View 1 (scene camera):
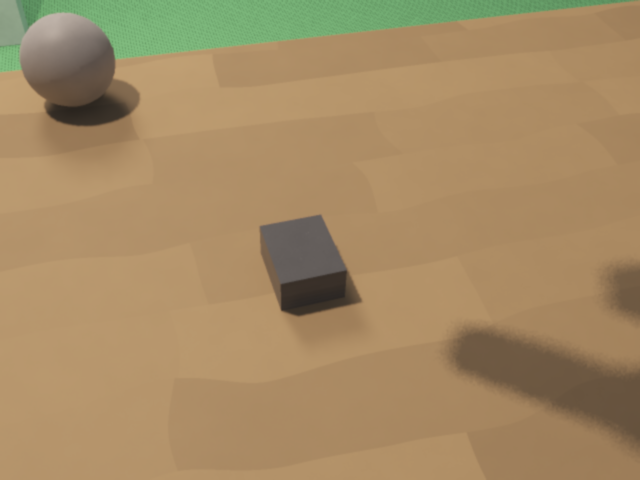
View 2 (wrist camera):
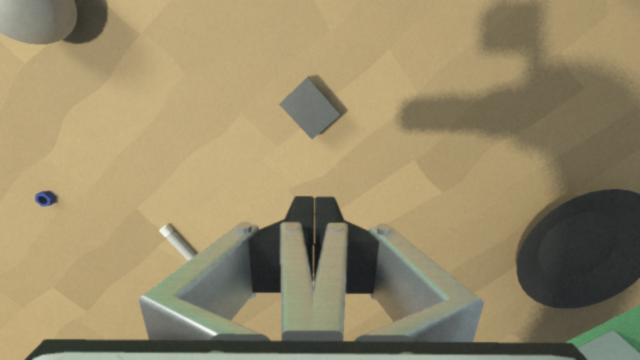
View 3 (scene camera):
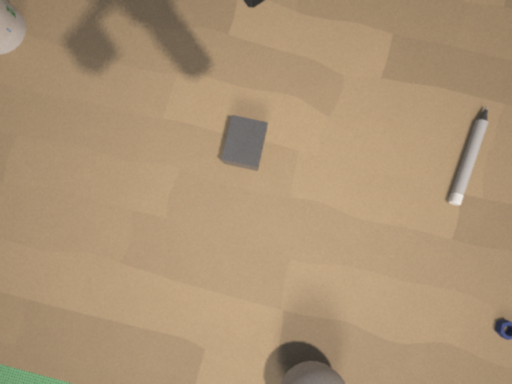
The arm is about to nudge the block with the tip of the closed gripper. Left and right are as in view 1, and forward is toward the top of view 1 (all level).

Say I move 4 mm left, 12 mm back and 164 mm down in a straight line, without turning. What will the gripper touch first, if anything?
Nothing
